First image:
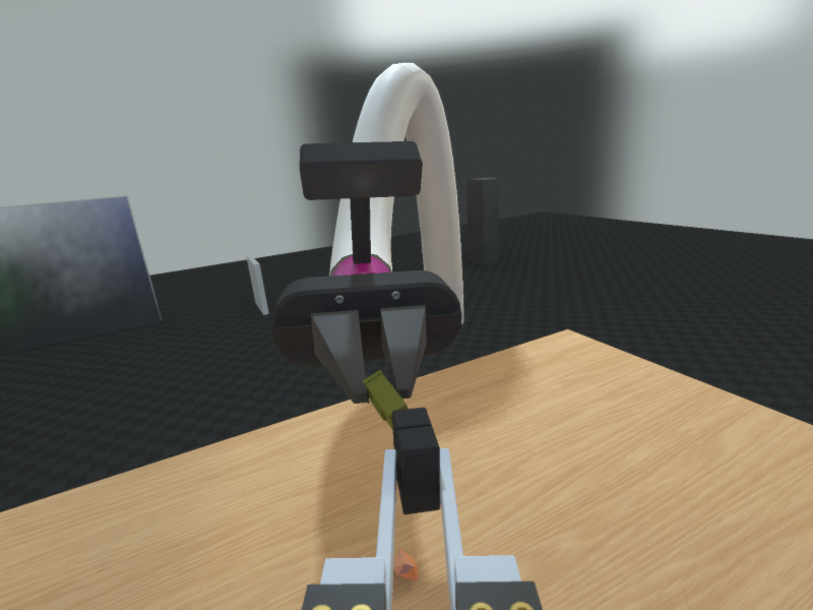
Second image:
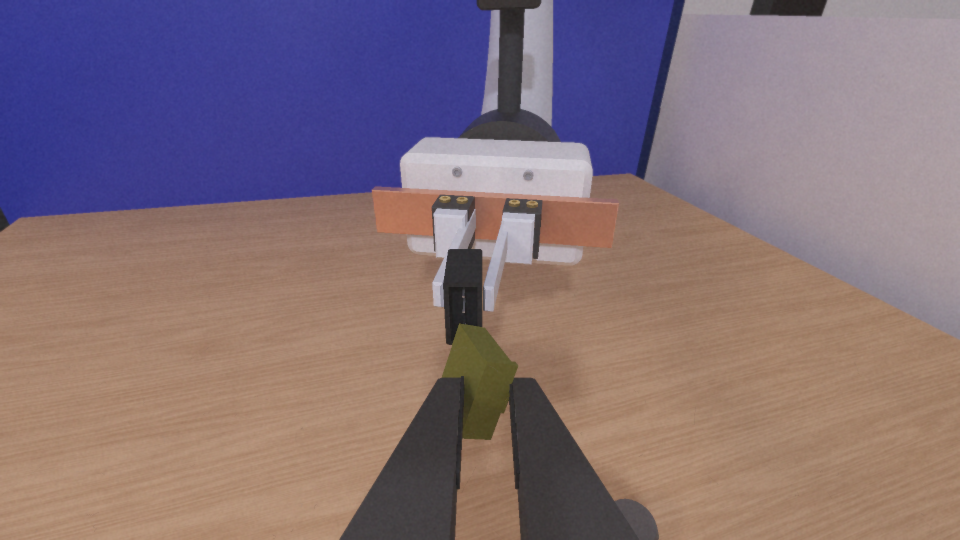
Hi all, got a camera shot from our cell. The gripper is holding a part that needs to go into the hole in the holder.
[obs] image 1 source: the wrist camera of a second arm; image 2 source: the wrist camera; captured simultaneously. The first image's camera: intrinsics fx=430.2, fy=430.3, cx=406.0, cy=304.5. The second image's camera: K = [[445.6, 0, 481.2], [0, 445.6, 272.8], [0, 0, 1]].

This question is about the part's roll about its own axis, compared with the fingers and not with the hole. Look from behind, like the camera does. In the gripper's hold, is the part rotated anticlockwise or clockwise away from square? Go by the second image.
It's rotated clockwise by 19 degrees.

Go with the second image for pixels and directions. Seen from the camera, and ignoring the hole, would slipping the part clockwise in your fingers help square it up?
No

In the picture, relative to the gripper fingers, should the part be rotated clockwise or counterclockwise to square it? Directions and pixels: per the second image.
It should be rotated counterclockwise.

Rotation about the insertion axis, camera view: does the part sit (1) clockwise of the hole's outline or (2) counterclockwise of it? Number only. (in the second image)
1

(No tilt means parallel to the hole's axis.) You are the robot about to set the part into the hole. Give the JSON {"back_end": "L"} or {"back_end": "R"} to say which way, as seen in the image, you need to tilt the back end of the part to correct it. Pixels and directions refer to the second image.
{"back_end": "L"}

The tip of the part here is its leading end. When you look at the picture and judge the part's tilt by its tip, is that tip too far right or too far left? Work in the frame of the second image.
The tip is too far left.

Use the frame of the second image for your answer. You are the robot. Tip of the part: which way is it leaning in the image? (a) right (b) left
b

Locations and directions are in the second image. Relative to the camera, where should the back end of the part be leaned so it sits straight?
Away from the camera

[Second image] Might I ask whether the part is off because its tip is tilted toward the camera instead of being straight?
No

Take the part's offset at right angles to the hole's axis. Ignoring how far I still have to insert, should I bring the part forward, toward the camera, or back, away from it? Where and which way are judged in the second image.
I should bring it forward.

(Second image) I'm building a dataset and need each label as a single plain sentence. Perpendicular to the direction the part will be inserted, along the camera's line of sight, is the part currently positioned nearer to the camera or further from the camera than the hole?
It is positioned further from the camera.

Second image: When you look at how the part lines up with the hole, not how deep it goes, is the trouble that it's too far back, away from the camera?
Yes
